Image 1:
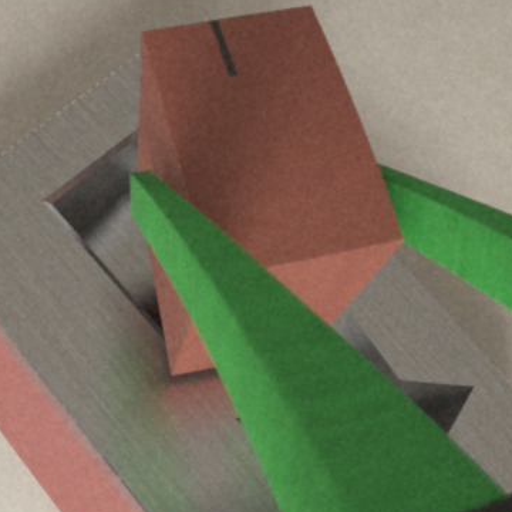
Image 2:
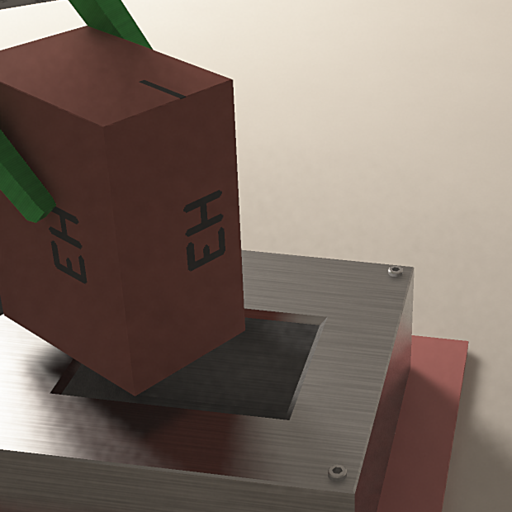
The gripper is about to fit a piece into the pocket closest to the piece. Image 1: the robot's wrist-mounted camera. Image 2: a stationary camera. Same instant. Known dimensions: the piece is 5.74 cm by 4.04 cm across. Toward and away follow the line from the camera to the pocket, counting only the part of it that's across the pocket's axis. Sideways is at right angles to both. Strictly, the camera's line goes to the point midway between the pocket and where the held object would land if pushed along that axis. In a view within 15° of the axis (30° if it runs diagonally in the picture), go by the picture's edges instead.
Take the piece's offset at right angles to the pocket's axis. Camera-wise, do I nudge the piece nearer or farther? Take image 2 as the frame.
nearer

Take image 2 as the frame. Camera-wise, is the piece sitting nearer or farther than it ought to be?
farther

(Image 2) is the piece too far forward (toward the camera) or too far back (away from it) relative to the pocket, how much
too far back, 8.0 mm

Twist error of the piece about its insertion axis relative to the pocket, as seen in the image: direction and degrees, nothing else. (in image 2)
clockwise 30°

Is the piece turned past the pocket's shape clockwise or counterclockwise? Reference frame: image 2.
clockwise

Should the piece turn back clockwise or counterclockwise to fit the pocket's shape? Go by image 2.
counterclockwise

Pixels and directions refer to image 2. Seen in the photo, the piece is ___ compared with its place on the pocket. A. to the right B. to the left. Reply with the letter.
B

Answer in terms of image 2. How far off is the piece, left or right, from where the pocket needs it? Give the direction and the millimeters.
19.2 mm left

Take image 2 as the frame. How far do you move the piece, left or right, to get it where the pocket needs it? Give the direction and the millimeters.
19.2 mm right
